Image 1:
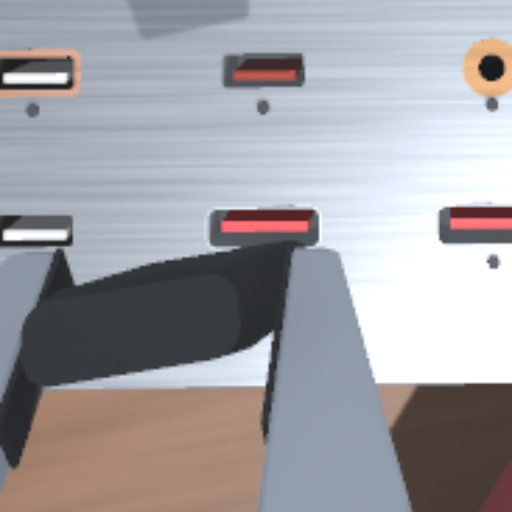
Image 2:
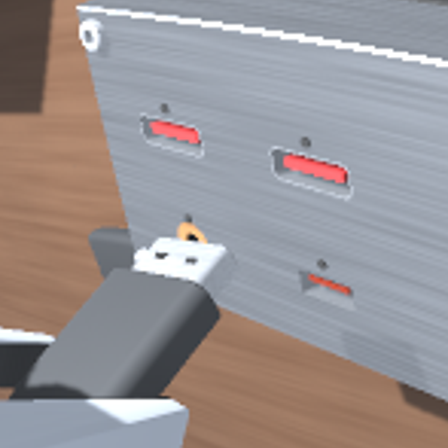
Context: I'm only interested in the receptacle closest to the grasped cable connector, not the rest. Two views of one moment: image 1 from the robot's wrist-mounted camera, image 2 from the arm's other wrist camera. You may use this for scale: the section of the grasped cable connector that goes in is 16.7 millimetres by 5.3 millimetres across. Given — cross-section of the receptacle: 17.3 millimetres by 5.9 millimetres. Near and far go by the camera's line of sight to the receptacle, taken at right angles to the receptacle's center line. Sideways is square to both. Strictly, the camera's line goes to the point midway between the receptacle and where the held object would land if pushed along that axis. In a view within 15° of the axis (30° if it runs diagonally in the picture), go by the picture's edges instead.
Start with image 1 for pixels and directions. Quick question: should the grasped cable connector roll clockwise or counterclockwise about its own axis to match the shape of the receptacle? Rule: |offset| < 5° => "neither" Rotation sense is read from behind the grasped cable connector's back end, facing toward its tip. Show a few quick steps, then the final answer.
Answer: Across its tip, its midline runs from x=238, y=257 to x=242, y=300
Matched to the receptacle, that would run from x=242, y=256 to x=239, y=301
So it's rolled about 9° counterclockwise
So: clockwise
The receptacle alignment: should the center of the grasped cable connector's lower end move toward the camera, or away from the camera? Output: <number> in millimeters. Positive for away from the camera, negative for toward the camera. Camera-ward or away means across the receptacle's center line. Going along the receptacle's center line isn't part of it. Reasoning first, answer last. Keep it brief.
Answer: Image 1: tip at x=240, y=278, receptacle at x=263, y=228
Image 2: tip at x=198, y=252, receptacle at x=310, y=172
Let g be the gap along the axis, d the offset away from image 1's camera, and s the offset to the right in image 1
s ≈ 0.2 mm
In image 1 it looks 6.7 mm out along the axis: 0.36 g + 0.93 d = 6.7
In image 2 it looks 21.3 mm out along the axis: 0.77 g - 0.57 d + 0.3 s = 21.3
Solving: g = 25.6 mm, d = -2.7 mm
So: 2.7
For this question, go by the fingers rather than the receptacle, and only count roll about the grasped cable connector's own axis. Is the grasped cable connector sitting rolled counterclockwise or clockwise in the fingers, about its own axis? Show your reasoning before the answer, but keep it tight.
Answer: Across its tip, its midline runs from x=238, y=257 to x=242, y=300
Square in the fingers, that would run from x=241, y=256 to x=239, y=301
So it's rolled about 8° counterclockwise
So: counterclockwise
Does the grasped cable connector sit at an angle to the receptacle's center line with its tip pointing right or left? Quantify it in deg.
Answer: 10° right
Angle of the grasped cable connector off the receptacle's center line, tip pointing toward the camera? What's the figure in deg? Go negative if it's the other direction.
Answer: -12
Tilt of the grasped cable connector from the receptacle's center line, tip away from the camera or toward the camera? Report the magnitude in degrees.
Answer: 12° away
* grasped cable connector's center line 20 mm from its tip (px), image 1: x=194, y=300
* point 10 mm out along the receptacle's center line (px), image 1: x=252, y=252
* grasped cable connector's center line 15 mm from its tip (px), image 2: x=141, y=322
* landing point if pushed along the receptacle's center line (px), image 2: x=305, y=182
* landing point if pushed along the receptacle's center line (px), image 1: x=273, y=212
